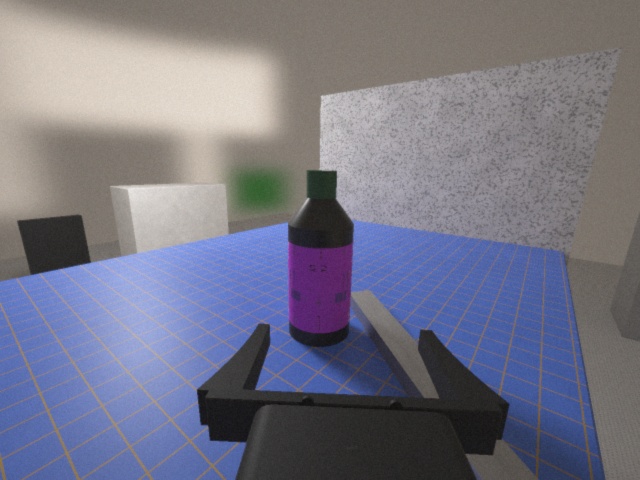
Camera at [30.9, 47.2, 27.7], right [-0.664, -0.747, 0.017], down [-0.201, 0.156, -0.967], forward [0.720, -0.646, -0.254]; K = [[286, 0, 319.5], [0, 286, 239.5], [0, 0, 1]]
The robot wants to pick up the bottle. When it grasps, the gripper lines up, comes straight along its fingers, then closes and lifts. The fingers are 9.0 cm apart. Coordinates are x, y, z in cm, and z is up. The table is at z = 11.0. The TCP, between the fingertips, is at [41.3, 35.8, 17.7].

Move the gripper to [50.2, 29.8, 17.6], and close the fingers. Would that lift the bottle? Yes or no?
Yes

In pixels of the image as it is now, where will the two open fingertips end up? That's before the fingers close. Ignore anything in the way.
[273, 271] and [366, 274]

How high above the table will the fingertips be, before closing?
6.6 cm
